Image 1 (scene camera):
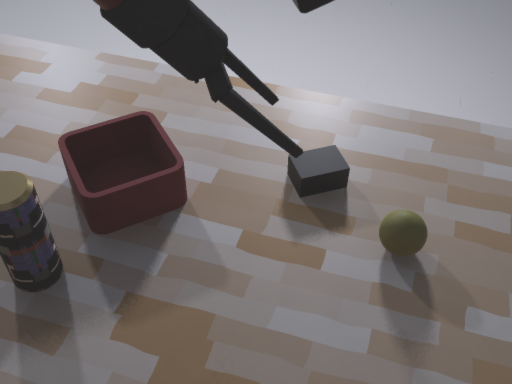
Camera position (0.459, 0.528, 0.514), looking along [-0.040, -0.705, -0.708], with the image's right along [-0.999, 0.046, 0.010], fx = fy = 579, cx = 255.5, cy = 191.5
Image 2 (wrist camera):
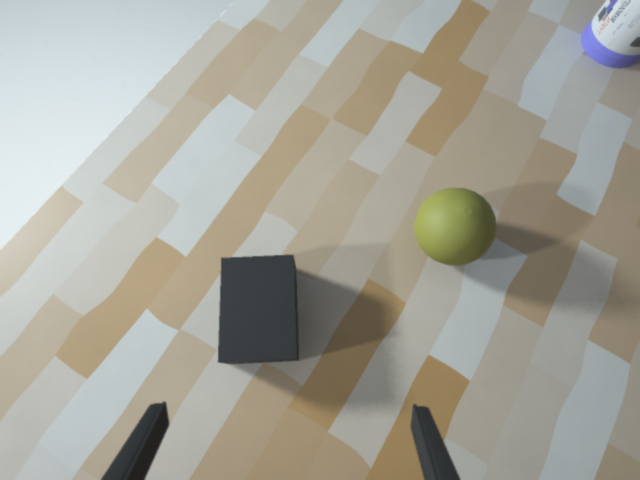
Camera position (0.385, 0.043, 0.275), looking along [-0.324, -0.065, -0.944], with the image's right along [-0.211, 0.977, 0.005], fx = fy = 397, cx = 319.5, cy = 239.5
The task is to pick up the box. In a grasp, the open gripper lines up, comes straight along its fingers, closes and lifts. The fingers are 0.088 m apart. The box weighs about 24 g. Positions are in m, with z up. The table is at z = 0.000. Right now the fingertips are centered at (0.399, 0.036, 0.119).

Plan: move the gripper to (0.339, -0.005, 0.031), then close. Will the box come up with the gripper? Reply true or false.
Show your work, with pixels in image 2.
Open fingertips: (187, 284) and (327, 285)
Their height above the table: 0.031 m
Way in: clear.
The fingers overlap it by 0.008 m from their tips.
Width at the pads: 0.046 m
Once gripped, the pads press on it about 5° from head-on.
Weight: about 24 g
Center of mass: (261, 310)
The pads can hold that.
Answer: true
